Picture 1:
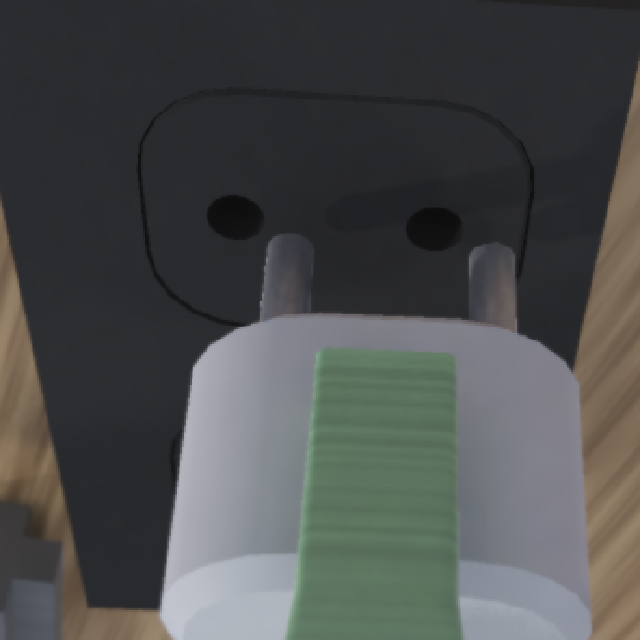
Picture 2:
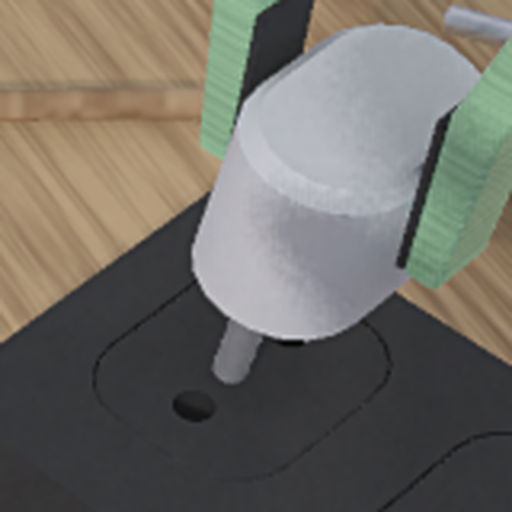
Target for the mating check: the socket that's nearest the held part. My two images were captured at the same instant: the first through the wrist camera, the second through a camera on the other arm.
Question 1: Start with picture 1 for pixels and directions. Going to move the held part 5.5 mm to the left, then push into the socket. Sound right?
No. Swing the held part's tail end 7° nearer to the camera, pivoting on its leading end. Then make that move, and slide it straight in.
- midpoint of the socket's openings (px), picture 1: [335, 223]
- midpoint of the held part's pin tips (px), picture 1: [391, 249]
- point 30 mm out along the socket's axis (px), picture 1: [315, 466]
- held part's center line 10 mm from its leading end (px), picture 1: [388, 333]
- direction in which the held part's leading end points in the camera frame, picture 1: [0.02, -0.84, 0.55]
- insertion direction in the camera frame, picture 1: [0.02, -0.76, 0.65]
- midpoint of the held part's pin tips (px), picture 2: [275, 334]
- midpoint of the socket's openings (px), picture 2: [242, 368]
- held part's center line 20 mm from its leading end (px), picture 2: [319, 230]
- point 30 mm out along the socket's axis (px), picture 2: [282, 194]
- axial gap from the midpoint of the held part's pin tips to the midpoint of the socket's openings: 2.7 mm
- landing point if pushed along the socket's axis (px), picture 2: [272, 349]
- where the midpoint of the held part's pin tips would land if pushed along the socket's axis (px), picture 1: [392, 230]
